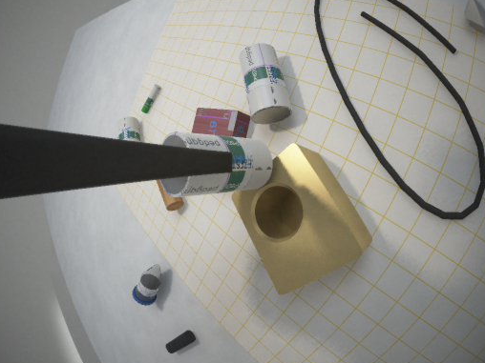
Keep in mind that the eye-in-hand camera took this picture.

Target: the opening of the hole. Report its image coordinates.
(275, 212)
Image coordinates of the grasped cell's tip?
(252, 164)
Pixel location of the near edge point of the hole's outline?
(299, 215)
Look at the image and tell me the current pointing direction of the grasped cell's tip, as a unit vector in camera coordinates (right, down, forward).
[0.75, 0.00, 0.67]
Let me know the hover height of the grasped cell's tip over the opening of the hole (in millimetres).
2.3 mm
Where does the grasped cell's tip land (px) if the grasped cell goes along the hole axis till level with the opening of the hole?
(254, 164)
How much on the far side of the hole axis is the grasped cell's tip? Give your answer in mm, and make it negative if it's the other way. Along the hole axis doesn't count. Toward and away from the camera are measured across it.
18.1
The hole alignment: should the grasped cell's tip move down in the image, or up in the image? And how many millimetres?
down, 30.2 mm
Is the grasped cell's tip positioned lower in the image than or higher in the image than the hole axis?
higher
